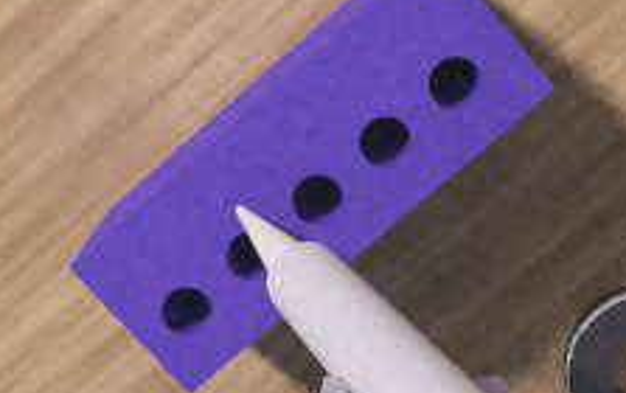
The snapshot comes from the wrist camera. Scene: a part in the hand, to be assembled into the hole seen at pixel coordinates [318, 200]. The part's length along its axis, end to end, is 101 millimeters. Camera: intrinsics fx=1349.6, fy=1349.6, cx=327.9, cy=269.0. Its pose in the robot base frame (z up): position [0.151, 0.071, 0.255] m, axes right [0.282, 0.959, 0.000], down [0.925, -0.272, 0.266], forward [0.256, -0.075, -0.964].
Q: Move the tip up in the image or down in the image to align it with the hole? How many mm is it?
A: 1.5 mm up
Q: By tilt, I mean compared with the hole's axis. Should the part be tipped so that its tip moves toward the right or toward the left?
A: Its tip should move toward the right.
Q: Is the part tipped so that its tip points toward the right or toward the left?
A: Its tip points toward the left.
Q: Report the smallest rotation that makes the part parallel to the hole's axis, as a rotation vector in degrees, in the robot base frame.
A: [15, -4, 0]
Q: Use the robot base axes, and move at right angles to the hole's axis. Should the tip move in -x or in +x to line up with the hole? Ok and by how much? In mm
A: 2.0 mm +x
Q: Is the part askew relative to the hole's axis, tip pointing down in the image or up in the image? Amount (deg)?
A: 0°
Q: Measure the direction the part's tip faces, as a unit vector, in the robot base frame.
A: [-0.08, -0.25, -0.96]
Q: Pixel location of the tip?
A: (240, 209)
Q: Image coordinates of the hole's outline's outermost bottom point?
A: (318, 225)
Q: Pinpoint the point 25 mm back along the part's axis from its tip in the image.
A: (276, 248)
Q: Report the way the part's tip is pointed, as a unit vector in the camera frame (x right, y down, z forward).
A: [-0.26, -0.26, 0.93]
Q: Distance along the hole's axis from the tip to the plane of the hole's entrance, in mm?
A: Hard to tell when looking along the axis: roughly 0 to 16 mm. A look from the side would help.
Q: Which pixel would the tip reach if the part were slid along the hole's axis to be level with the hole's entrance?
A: (240, 209)
